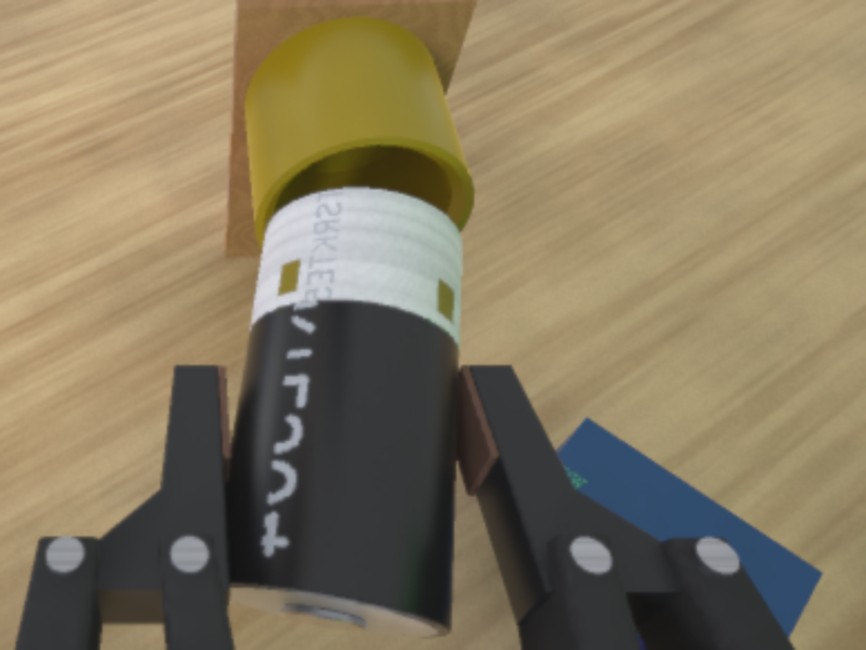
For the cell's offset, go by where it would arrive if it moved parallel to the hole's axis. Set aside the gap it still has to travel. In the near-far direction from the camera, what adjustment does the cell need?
Move it farther from the camera.
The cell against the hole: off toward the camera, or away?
toward the camera
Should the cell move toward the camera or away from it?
away
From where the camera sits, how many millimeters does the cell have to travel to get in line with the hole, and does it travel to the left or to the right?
1.2 mm, to the right
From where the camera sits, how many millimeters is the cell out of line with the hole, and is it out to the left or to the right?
1.2 mm, to the left
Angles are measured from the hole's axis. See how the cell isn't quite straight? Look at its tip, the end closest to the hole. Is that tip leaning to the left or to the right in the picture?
Right
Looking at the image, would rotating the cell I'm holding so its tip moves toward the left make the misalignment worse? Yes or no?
No
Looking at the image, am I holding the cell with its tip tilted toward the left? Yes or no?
No
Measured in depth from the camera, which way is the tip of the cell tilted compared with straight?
Toward the camera
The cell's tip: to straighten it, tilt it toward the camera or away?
Away, by 5°.
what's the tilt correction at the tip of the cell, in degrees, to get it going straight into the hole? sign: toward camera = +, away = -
-5°
